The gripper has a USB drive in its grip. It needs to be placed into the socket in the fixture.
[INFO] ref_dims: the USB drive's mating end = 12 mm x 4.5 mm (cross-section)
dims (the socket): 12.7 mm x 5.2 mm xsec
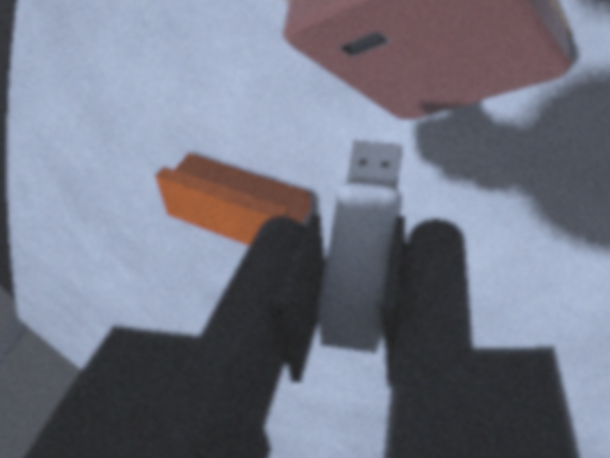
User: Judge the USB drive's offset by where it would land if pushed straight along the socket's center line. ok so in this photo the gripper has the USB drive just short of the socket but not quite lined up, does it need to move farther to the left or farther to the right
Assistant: farther to the left

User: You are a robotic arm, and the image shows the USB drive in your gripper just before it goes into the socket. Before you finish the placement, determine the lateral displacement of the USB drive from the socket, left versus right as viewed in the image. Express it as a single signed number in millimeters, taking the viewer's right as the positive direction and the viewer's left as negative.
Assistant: +5 mm

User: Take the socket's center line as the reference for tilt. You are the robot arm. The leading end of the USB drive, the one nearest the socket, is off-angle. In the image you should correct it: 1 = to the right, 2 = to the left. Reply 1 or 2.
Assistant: 2

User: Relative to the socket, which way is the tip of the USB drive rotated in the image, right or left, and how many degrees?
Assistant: Right, 5 degrees

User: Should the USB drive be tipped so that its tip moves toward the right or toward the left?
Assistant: Its tip should move toward the left.

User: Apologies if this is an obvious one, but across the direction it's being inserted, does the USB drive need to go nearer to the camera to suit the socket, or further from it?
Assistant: nearer

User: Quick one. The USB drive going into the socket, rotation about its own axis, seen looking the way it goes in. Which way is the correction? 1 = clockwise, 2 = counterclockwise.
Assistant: 2

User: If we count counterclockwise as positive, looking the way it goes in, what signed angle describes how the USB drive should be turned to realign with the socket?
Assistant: 32°

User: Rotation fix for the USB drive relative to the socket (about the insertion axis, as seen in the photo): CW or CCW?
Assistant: CCW

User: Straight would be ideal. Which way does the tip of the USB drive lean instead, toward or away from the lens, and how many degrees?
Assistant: Toward the lens, 3°
